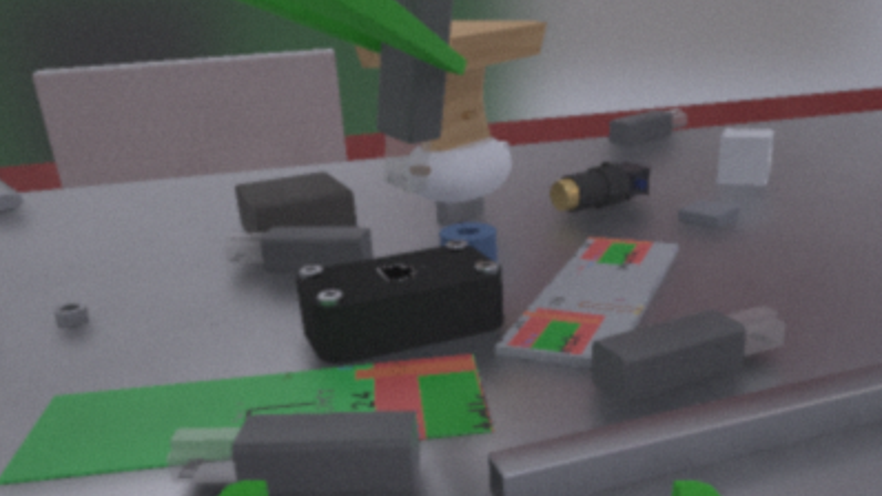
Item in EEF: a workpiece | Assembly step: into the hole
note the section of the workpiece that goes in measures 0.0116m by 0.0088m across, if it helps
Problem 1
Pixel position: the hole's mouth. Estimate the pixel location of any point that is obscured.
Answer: (395, 272)
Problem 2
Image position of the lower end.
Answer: (405, 185)
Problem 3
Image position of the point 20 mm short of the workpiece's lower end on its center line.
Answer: (410, 117)
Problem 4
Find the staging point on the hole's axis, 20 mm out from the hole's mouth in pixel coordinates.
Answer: (388, 208)
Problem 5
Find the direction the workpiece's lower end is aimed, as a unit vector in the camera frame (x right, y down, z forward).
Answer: [-0.11, 0.86, 0.50]
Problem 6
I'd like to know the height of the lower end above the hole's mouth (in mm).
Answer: 26.0
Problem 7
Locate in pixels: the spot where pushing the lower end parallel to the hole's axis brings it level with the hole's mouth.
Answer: (412, 269)
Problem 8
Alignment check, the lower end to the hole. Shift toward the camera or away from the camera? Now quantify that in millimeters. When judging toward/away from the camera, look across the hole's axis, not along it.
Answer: 2.2 mm toward
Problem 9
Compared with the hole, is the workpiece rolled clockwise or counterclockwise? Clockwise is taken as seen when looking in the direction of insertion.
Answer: Counterclockwise
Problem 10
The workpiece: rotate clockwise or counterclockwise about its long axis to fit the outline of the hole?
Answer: Clockwise
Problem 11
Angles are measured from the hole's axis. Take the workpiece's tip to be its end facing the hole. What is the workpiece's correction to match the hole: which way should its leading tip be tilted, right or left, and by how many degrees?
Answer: Right, 9 degrees
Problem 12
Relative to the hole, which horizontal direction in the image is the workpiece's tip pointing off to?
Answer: Left
